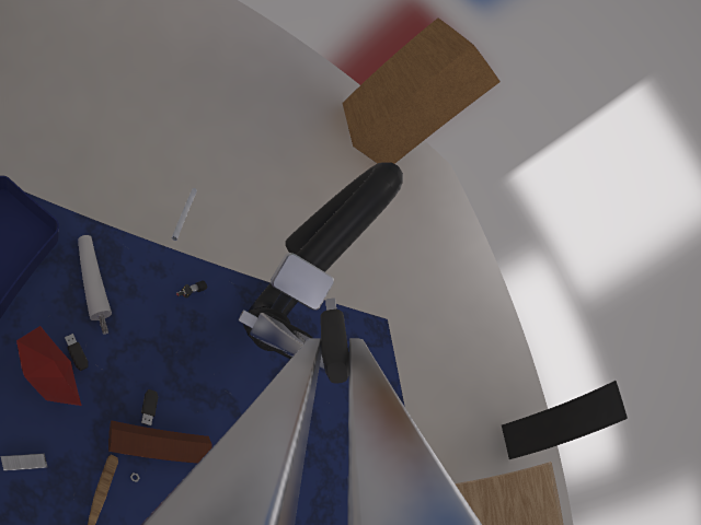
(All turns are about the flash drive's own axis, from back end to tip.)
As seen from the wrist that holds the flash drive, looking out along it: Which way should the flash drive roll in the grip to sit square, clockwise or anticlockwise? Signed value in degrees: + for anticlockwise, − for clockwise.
-5

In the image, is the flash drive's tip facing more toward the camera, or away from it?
away
